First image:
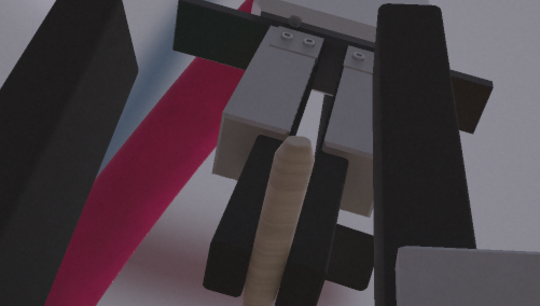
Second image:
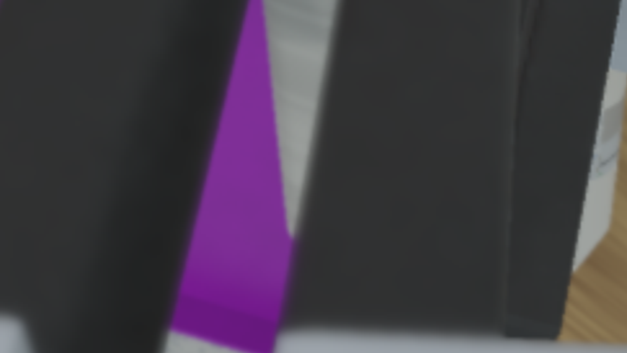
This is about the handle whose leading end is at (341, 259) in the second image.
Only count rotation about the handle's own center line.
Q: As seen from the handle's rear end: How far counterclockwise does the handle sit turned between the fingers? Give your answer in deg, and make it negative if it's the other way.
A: -22
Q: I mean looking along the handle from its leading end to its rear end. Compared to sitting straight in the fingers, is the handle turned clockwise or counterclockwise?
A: Counterclockwise
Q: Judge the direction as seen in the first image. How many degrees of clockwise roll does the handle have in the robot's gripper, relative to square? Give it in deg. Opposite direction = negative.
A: -22
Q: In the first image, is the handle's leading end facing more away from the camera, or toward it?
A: Toward
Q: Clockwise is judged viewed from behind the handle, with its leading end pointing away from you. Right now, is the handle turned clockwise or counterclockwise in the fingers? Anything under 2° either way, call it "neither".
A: Clockwise
